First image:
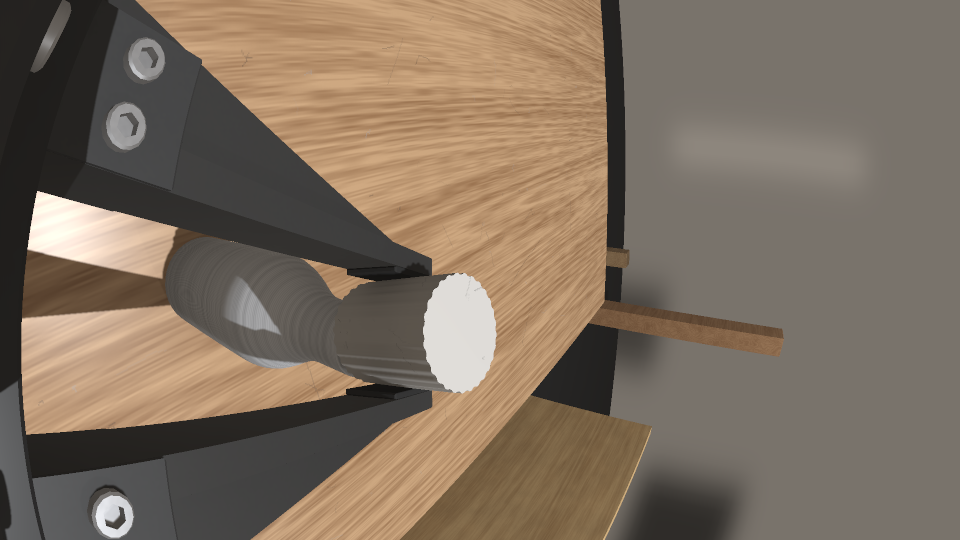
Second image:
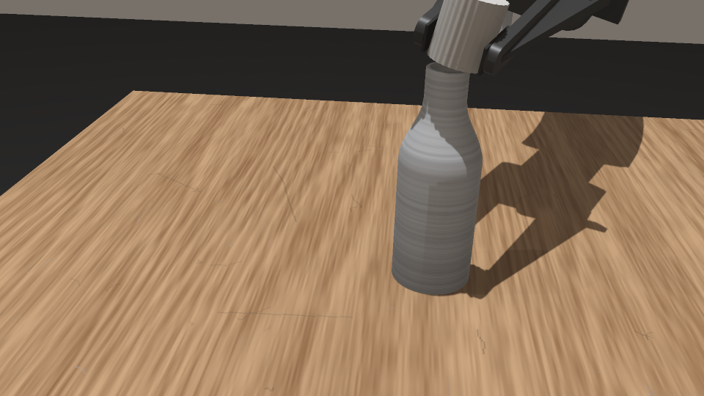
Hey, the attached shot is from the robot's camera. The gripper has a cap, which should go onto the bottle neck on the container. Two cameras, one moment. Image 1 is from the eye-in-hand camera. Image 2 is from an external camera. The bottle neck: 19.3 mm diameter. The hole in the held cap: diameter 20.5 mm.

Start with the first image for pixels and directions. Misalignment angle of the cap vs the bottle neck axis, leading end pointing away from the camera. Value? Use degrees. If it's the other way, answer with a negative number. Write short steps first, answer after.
Leading end at (373, 332)
20 mm back along its center line: (431, 333)
If it were straight, that would be at (434, 351)
The difference has a component of 6.3 px nearer to the camera
At about 2.49 px/mm, that's 6.3 / 2.49 = 2.5 mm
Its back end leans asin(2.5 / 20) = 7° that way, so its leading end points further from the camera
=> 7
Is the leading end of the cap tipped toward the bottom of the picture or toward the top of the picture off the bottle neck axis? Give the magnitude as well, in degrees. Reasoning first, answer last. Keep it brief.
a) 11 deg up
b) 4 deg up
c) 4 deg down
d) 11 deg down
Leading end at (373, 332)
20 mm back along its center line: (431, 333)
If it were straight, that would be at (434, 351)
The difference has a component of 16.1 px toward the top of the picture
At about 4.29 px/mm, that's 16.1 / 4.29 = 3.8 mm
Its back end leans asin(3.8 / 20) = 11° that way, so its leading end points toward the bottom of the picture
=> d
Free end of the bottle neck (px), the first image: (363, 342)
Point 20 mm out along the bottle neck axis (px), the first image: (421, 362)
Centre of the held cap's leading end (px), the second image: (456, 61)
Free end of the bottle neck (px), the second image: (448, 67)
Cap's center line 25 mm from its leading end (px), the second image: (475, 5)
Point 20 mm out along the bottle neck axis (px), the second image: (452, 21)
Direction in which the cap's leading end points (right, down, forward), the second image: [-0.24, 0.85, 0.47]
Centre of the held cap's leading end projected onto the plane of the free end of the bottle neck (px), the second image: (455, 68)
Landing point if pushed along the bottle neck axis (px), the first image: (365, 329)
